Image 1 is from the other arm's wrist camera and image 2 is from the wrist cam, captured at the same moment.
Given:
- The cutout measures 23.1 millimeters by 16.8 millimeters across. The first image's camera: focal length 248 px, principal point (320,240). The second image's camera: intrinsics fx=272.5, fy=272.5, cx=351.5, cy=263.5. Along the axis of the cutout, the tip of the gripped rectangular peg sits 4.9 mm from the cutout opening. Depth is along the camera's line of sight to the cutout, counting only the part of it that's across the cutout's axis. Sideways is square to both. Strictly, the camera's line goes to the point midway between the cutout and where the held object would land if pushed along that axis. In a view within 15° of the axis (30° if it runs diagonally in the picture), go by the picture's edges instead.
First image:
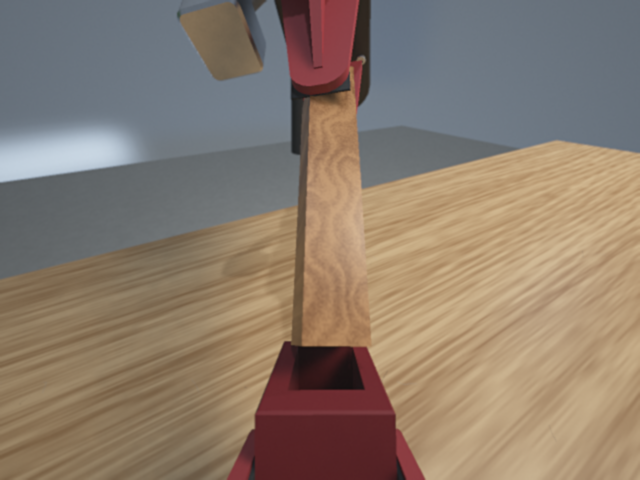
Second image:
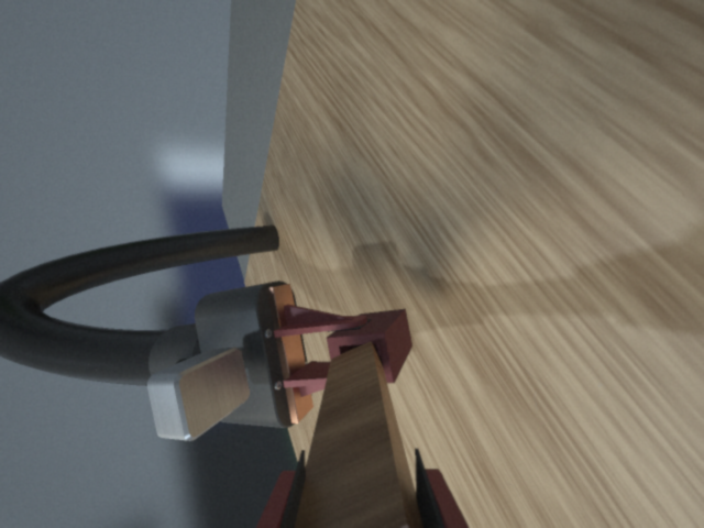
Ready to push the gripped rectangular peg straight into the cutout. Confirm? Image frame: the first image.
No. Swing the gripped rectangular peg's back end 22 degrees toward the viewer, pivoting on its tip. Roll it 13 degrees clockwise, as seen from its back end. Then slide it straight in.
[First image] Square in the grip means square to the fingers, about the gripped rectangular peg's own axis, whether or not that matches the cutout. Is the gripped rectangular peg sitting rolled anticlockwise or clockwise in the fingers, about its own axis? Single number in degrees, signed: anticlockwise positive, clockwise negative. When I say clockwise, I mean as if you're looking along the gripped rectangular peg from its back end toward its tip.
22
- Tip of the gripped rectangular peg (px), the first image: (326,345)
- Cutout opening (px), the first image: (325,364)
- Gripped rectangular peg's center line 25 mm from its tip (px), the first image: (325,255)
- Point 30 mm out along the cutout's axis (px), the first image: (324,250)
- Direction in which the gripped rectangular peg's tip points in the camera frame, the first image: [-0.01, 0.92, -0.38]
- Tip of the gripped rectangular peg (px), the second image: (357,364)
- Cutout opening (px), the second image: (360,360)
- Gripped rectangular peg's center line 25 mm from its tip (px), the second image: (358,386)
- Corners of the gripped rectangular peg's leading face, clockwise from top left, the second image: (331,358), (371,341), (383,369), (344,387)
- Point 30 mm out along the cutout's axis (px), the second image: (336,387)
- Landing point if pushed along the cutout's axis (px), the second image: (360,360)
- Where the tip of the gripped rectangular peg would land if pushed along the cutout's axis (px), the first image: (326,364)
